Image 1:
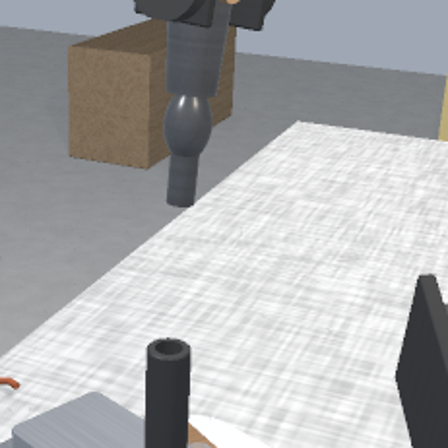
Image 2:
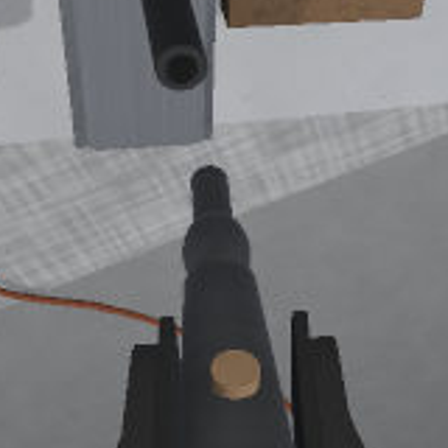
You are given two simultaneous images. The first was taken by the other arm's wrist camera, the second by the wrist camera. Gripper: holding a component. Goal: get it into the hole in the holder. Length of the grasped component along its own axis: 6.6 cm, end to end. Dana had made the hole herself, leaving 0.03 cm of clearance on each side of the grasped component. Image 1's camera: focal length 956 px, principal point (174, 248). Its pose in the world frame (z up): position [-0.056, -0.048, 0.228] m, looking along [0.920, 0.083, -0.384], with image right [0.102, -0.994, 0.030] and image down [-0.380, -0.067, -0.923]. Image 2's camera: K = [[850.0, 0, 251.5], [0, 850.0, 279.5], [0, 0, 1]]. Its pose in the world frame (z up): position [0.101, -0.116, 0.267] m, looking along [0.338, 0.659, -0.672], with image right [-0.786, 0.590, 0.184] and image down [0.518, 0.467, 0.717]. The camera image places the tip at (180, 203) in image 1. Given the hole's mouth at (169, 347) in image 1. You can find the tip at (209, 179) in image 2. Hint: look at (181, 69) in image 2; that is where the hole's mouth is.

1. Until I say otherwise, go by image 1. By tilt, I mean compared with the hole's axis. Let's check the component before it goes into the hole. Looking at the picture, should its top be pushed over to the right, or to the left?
Left
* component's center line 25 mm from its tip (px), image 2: (219, 284)
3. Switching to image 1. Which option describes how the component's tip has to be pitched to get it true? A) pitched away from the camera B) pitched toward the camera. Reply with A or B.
A
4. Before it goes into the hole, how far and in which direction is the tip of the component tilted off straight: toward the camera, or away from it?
3° toward the camera
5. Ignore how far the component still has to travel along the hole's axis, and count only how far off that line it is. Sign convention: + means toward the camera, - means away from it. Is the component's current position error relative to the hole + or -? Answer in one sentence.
The error is +.
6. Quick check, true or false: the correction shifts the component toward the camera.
False
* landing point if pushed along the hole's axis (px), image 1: (175, 350)
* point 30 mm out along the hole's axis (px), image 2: (202, 160)
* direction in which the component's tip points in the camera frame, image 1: [-0.09, 0.94, 0.33]
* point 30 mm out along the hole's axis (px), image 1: (172, 233)
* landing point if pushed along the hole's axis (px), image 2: (181, 60)
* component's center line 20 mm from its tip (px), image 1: (188, 116)
